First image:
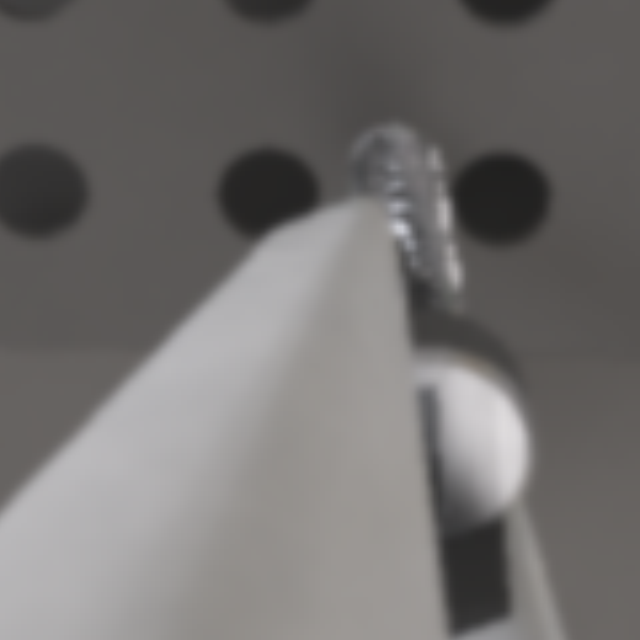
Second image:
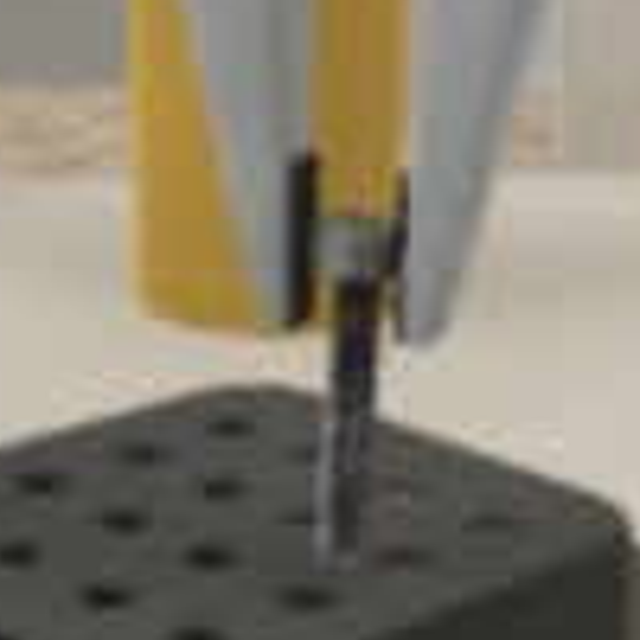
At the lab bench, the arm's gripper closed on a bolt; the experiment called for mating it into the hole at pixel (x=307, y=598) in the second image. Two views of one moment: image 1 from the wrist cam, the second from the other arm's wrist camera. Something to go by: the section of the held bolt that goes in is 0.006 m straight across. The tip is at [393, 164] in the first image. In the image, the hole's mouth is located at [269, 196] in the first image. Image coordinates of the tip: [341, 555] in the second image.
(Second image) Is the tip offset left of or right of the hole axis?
right
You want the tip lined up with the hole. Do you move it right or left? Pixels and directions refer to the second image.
left
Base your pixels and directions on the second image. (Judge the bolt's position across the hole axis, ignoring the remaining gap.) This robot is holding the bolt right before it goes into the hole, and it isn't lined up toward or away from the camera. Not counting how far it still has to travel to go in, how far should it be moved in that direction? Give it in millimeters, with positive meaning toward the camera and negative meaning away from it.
+8.2 mm
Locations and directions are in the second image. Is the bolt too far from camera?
Yes
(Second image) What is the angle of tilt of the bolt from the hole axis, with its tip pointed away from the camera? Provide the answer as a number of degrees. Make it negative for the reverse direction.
-2
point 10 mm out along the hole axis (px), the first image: [260, 256]
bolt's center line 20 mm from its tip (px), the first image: [408, 293]
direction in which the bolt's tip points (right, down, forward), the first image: [-0.04, -0.33, 0.94]
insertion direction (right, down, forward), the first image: [0.01, -0.33, 0.95]
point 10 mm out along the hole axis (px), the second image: [309, 515]
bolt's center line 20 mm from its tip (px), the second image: [352, 390]
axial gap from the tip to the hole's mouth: 1.8 mm
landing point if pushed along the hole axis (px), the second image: [340, 570]
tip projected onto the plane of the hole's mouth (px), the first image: [393, 154]
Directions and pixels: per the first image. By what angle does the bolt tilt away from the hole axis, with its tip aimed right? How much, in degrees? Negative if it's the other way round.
-3
